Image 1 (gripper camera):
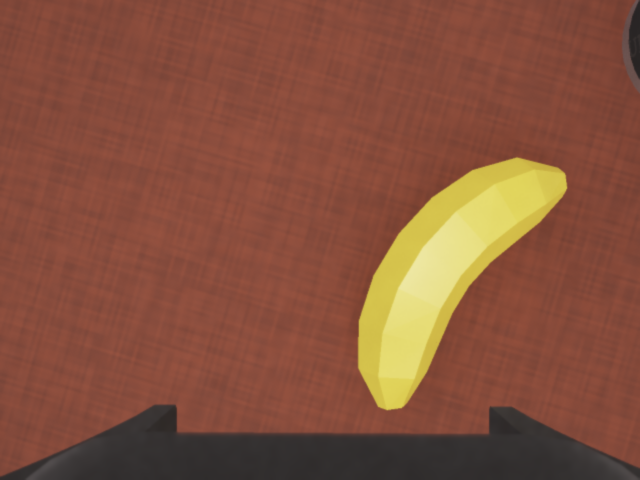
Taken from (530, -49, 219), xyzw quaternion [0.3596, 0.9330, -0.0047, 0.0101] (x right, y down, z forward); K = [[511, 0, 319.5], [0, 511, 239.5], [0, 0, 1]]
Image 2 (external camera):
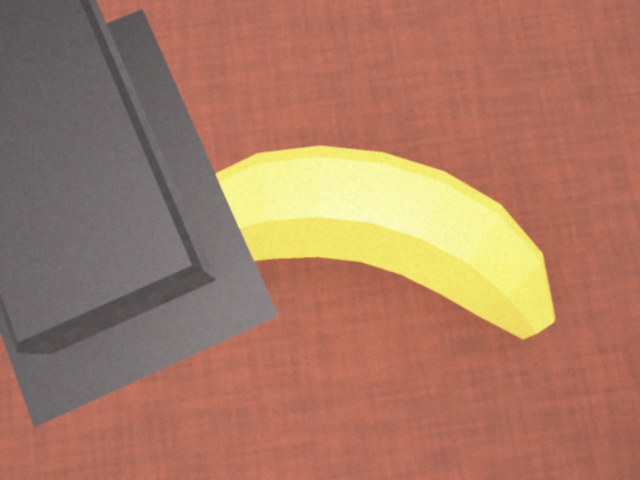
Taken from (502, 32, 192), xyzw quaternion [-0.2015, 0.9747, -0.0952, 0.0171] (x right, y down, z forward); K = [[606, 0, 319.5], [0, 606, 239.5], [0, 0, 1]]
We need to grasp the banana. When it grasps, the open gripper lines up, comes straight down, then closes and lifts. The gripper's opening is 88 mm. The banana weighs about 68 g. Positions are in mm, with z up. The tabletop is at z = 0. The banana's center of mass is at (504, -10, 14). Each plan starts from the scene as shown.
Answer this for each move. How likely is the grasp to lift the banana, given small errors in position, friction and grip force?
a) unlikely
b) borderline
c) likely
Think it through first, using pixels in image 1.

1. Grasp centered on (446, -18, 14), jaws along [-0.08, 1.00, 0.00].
Open fingertips: (457, 80) and (621, 231)
Their height above the table: 14 mm
Way in: clear.
The fingers overlap it by 5 mm from their tips.
They meet a corner or a slope.
That's too steep for friction to hold.
Answer: a

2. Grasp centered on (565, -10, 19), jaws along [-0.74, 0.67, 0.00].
Open fingertips: (219, 373) and (445, 374)
Their height above the table: 19 mm
Way in: clear.
The fingers overlap it by 7 mm from their tips.
They only catch its edge, so the first finger pushes it aside.
Answer: a
